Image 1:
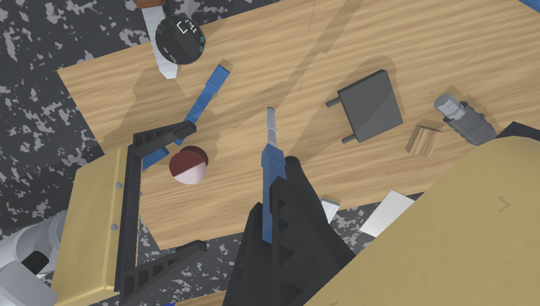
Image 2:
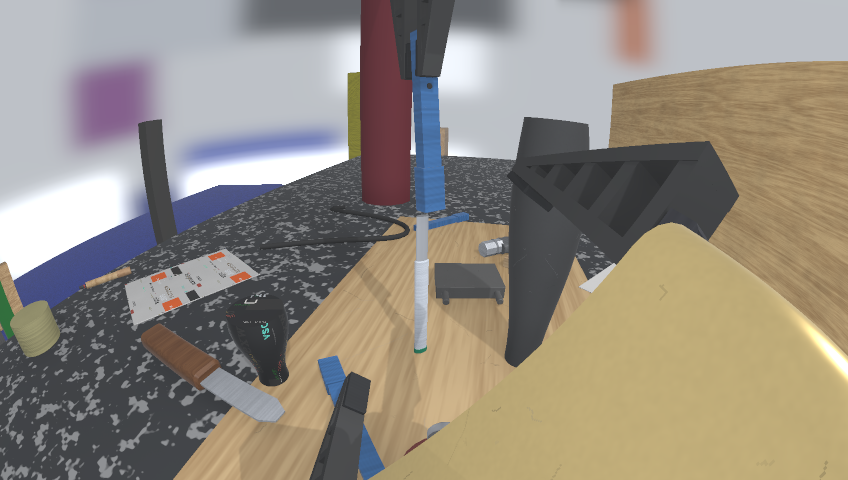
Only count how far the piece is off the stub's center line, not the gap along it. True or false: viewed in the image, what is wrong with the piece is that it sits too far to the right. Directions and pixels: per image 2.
True
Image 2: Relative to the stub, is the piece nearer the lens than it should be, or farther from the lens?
Nearer
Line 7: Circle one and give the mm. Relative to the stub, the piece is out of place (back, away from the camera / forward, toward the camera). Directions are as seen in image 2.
Forward, toward the camera, 2.0 mm
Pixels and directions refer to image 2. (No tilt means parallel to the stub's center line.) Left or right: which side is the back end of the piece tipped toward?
Left
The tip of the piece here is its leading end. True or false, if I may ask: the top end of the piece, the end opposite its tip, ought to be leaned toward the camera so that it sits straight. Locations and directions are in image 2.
True
